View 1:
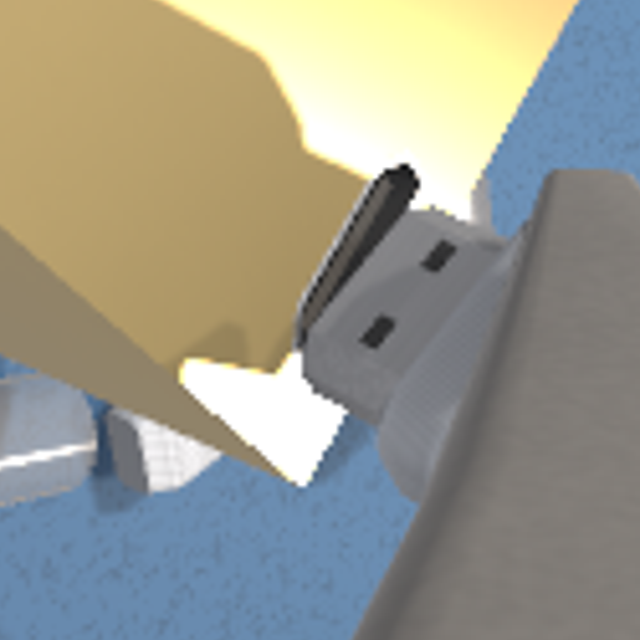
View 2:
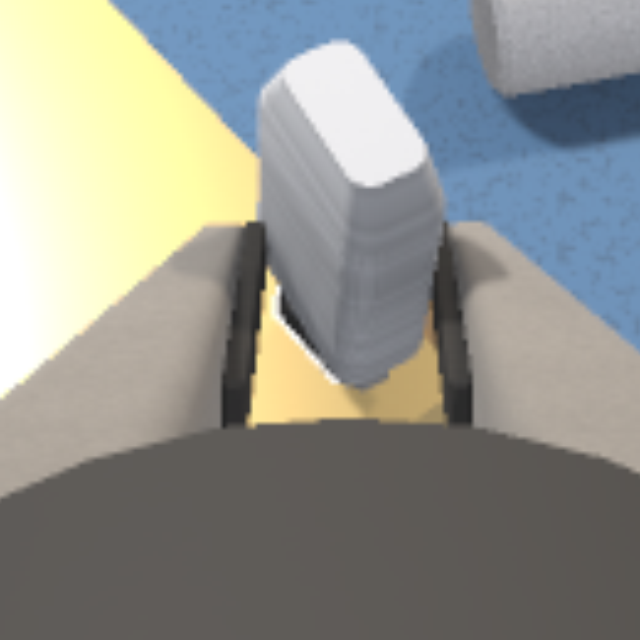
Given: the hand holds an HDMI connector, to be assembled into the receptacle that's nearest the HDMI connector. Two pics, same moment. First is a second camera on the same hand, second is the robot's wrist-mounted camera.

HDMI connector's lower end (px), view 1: (366, 288)
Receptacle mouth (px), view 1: (355, 256)
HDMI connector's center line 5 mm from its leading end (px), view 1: (427, 319)
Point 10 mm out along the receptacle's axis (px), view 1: (485, 302)
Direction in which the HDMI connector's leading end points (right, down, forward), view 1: [-0.79, -0.41, 0.46]
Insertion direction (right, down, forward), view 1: [-0.82, -0.32, 0.47]
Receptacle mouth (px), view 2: (324, 333)
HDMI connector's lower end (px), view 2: (334, 335)
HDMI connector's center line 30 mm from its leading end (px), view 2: (348, 176)
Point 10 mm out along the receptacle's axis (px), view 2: (319, 281)
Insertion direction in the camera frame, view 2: [0.03, 0.65, 0.76]
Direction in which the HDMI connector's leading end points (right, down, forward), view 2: [-0.05, 0.61, 0.79]
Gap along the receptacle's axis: 1.9 mm
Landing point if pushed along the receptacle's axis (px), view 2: (334, 344)
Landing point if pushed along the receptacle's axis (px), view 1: (342, 279)

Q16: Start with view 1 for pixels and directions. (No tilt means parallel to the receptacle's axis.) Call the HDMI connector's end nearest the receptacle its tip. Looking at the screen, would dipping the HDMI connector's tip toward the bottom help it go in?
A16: Yes

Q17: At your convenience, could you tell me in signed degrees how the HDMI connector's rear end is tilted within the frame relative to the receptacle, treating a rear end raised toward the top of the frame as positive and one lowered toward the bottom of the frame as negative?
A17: -6°

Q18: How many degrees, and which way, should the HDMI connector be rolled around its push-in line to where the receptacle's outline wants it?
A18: 8° counterclockwise.

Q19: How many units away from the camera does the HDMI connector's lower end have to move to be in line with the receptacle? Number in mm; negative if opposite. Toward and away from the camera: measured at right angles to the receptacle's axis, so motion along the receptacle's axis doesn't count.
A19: 0.5
